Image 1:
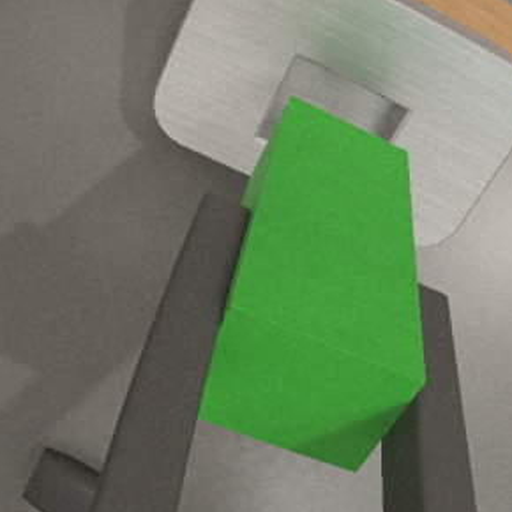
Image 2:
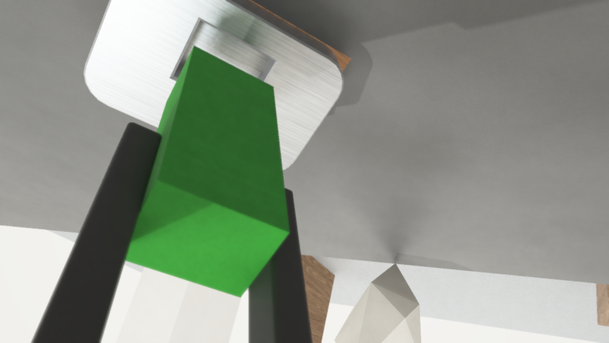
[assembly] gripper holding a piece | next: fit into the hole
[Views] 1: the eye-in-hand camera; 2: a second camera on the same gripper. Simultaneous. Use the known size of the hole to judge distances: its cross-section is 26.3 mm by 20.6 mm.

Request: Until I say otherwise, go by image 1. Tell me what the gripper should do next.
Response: It's lined up and straight, so push it straight in.
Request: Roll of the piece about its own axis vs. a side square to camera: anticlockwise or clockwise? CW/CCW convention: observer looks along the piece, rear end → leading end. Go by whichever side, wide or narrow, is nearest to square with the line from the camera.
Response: Clockwise
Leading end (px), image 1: (328, 163)
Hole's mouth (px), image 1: (331, 124)
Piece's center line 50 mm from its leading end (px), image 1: (306, 328)
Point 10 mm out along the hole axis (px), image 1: (328, 144)
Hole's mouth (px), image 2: (224, 69)
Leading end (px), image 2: (220, 93)
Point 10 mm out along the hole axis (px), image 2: (223, 82)
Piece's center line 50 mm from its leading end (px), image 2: (208, 199)
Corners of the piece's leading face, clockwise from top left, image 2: (194, 45), (273, 86), (243, 136), (166, 101)
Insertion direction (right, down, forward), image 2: [-0.10, -0.56, 0.82]
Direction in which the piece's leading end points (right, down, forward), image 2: [-0.10, -0.56, 0.82]
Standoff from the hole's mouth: 18.7 mm
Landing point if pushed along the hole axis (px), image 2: (223, 69)
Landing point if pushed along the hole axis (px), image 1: (333, 125)
